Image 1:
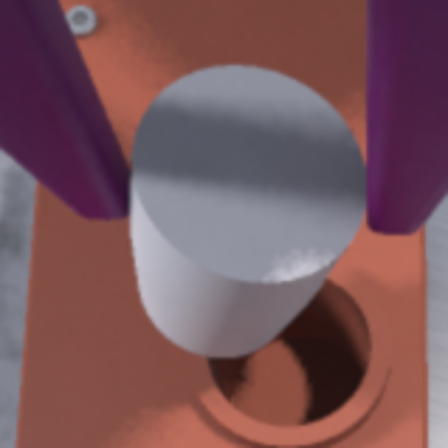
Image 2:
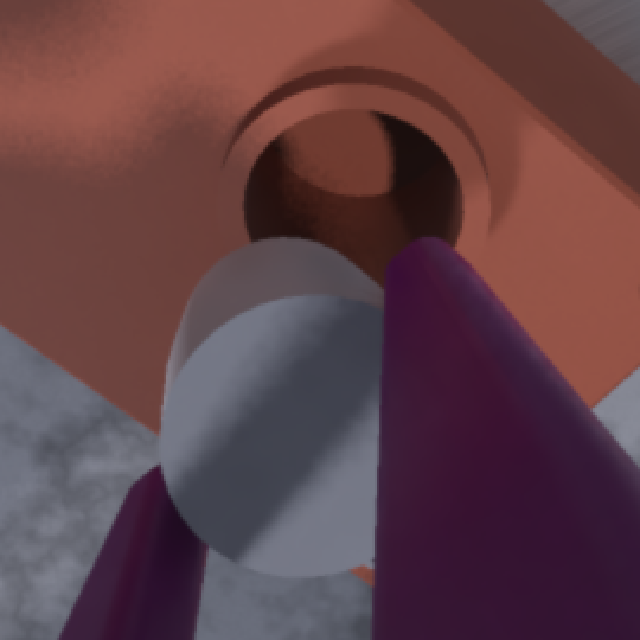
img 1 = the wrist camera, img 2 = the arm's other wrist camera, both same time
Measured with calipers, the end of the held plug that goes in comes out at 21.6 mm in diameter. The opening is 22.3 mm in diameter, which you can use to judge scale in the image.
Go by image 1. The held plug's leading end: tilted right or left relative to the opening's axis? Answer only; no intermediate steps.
left
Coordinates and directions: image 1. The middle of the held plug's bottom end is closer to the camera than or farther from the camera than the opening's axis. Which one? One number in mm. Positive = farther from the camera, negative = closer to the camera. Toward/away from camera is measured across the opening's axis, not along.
3.7
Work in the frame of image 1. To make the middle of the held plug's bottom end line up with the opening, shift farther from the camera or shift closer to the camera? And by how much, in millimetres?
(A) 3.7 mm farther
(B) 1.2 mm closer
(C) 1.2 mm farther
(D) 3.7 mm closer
D
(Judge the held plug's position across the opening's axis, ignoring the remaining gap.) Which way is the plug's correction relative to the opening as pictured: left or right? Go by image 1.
Right
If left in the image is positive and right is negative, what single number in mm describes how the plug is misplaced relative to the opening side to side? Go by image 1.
+6.7 mm
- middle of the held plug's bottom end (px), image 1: (217, 284)
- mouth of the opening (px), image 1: (289, 347)
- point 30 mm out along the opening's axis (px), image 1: (268, 246)
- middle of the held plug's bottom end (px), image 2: (282, 334)
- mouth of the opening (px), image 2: (353, 210)
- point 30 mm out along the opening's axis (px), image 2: (344, 374)
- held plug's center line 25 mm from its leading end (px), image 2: (310, 437)
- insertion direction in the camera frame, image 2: [0.00, -0.41, 0.91]
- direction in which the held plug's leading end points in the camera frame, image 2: [-0.16, -0.19, 0.97]
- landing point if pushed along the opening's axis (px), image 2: (293, 248)
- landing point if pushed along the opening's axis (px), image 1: (234, 335)
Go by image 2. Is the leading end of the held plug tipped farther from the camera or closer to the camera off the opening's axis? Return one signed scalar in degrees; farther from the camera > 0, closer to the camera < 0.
14
